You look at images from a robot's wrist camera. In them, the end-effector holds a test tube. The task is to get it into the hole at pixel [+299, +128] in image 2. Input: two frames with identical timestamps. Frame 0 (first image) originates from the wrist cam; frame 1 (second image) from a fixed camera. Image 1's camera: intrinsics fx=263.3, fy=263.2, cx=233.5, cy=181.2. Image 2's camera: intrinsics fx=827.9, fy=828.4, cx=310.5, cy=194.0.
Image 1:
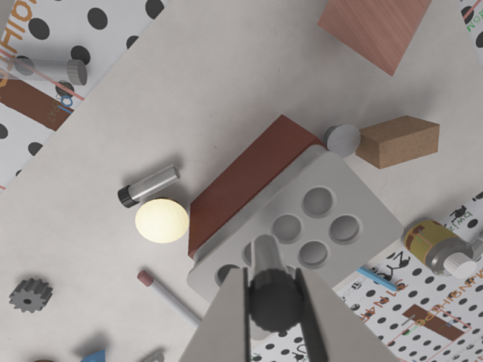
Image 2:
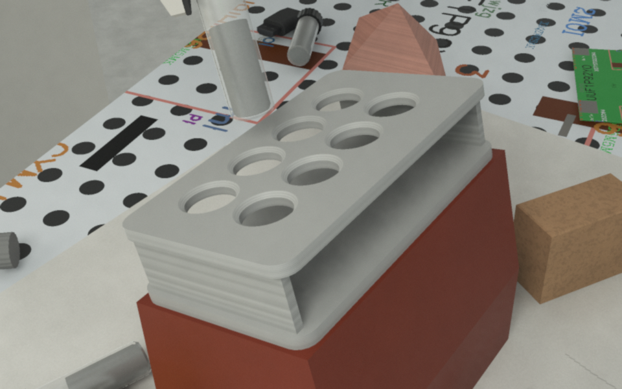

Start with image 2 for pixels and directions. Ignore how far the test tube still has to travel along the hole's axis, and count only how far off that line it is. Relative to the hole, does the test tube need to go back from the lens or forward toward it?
Back from the lens, 3.7 mm.
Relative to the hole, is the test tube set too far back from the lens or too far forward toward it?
Too far forward toward the lens, 3.7 mm.
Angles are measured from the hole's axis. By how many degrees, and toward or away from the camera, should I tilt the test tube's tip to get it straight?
7 degrees, away from the camera.
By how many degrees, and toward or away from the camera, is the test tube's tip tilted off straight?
7 degrees, toward the camera.
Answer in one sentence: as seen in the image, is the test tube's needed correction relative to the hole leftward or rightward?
Its needed correction is rightward.
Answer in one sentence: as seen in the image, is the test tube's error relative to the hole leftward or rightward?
Its error is leftward.
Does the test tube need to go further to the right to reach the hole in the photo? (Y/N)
Y
